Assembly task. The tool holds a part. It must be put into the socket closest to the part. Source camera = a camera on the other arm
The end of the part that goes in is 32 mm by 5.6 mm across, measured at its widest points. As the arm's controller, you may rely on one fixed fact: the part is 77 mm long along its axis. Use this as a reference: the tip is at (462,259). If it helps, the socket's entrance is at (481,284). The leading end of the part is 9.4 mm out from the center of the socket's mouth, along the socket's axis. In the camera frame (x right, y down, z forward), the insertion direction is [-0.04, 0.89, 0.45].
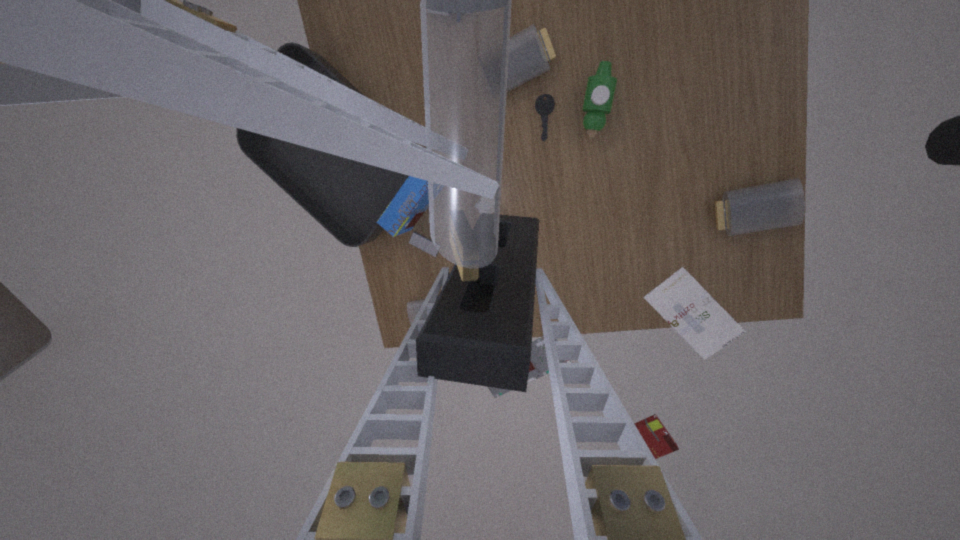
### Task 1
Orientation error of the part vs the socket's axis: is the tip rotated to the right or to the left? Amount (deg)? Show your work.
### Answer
Tip at (462,259)
50 mm back along its center line: (463,113)
If it were straight, that would be at (465,112)
The difference has a component of 2.1 px to the left
At about 3.28 px/mm, that's 2.1 / 3.28 = 0.6 mm
Its tail end leans asin(0.6 / 50) = 1° that way, so its tip points to the right
Answer: right, 1°

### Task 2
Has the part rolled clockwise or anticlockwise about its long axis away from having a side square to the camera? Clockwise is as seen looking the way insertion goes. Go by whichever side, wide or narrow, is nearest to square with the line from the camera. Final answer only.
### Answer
anticlockwise

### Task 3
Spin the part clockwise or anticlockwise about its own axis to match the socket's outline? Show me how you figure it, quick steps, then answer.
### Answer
Across its tip, its midline runs from (455,260) to (469,259)
Matched to the socket, that would run from (455,258) to (469,260)
So it's rolled about 21° anticlockwise
Answer: clockwise

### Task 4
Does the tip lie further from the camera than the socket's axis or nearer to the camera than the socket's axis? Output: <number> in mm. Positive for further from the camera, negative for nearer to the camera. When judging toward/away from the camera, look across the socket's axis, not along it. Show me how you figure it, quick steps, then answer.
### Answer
Tip at (462,259), socket at (481,284)
Gap along the axis ≈ 9.4 mm
Pushed straight in, it lands at (462,281)
Its miss has a component of 1.9 px further from the camera
Scale that way ≈ 1.28 px/mm
Offset = 1.9 / 1.28 = 1.5 mm
Answer: 1.5

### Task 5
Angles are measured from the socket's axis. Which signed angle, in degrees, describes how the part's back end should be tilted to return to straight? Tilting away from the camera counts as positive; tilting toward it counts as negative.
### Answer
+3°

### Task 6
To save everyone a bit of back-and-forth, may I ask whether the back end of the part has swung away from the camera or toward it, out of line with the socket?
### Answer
Toward

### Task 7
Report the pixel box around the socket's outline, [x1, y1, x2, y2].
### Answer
[459, 263, 499, 310]

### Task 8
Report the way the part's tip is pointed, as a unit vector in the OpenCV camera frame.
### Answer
[-0.03, 0.87, 0.50]

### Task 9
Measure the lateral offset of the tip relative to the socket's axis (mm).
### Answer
7.4 mm

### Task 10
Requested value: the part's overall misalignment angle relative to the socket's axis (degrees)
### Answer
3°
